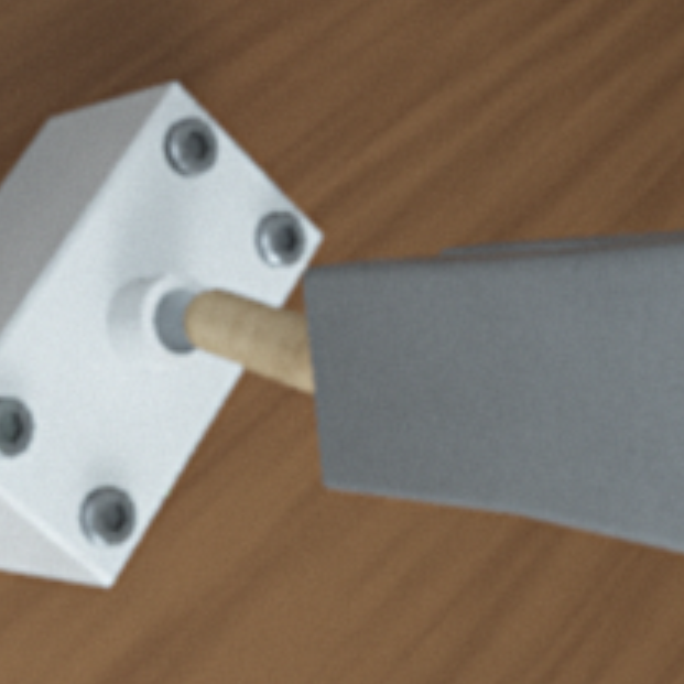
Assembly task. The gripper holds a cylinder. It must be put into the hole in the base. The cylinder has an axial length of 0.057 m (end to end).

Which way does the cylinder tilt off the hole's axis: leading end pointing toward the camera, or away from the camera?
Toward

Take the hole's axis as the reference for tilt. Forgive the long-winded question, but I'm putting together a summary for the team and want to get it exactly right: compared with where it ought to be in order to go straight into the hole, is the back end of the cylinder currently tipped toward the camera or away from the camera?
Away

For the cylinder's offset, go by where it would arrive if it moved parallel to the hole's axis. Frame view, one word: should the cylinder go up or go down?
down

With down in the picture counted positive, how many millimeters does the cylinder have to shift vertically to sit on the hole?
1 mm

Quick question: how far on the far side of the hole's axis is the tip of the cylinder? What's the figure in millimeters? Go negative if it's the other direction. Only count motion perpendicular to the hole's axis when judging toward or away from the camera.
1

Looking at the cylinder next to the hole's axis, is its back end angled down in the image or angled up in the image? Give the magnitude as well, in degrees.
Down, 19°

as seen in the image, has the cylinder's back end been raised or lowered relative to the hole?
it's been lowered.

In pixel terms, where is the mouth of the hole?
[180, 321]

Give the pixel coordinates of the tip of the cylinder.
[193, 312]

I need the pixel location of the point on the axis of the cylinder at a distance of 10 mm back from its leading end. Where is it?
[263, 337]

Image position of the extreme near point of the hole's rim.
[152, 323]

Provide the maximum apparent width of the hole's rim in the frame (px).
68 px

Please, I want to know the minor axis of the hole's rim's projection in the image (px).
56 px

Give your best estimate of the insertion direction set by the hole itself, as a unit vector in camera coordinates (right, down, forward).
[-0.56, 0.03, 0.83]

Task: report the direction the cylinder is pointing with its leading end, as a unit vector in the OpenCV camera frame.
[-0.71, -0.28, 0.65]

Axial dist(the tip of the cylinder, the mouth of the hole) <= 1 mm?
Yes

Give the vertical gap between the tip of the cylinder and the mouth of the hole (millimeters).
0 mm

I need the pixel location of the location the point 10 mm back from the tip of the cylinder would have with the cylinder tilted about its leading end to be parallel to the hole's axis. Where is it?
[250, 307]

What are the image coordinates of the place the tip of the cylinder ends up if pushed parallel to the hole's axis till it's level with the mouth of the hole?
[190, 312]
